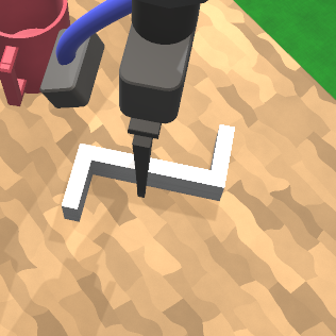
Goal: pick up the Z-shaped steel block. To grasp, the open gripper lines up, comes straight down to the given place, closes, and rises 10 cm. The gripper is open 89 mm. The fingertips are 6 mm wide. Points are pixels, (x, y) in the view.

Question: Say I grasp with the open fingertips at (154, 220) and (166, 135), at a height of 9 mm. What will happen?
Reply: It's held firmly, and lifts cleanly.
